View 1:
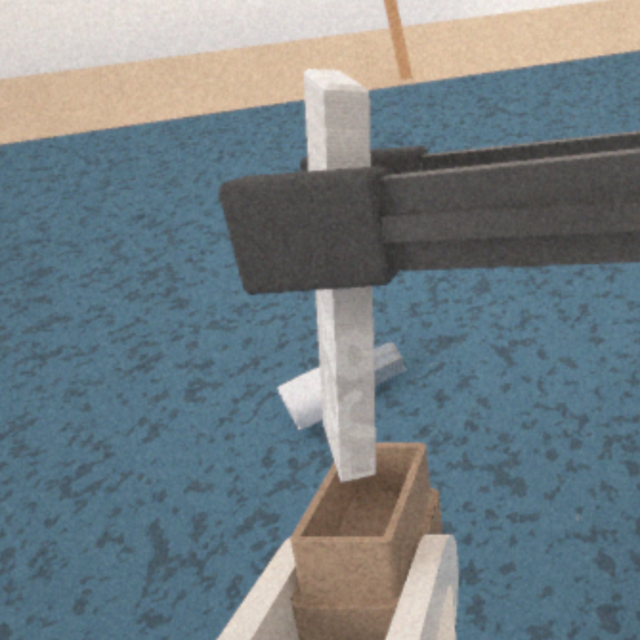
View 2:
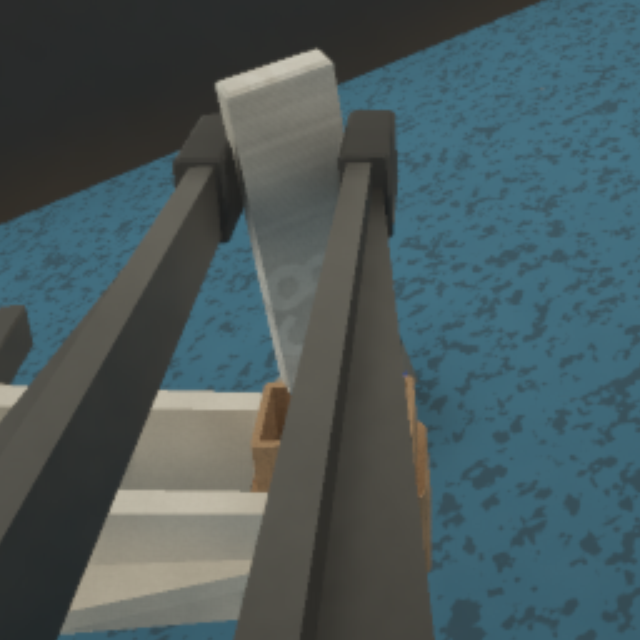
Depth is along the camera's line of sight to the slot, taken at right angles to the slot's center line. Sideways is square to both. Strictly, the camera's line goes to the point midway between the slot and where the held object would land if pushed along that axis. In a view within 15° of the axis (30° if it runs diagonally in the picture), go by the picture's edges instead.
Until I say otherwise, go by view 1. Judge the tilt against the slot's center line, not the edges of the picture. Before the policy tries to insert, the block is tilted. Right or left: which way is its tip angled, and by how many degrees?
Left, 4.9 degrees
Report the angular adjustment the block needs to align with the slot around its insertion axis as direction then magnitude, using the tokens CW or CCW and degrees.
CW 28.2
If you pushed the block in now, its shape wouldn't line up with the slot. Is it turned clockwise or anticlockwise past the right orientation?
It's turned anticlockwise past it.
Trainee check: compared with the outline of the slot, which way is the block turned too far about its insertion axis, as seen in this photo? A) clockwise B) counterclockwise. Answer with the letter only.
B
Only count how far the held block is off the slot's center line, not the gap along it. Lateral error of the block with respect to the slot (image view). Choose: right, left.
Left
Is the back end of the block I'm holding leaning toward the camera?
Yes.
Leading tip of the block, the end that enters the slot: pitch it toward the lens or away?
Toward the lens
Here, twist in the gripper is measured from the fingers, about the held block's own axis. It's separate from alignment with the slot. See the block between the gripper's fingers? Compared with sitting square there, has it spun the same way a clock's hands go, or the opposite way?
It has spun the opposite way to a clock's hands, by 28.5°.
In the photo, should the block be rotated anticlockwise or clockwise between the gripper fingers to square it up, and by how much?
It should be rotated 28.5° clockwise between the fingers.
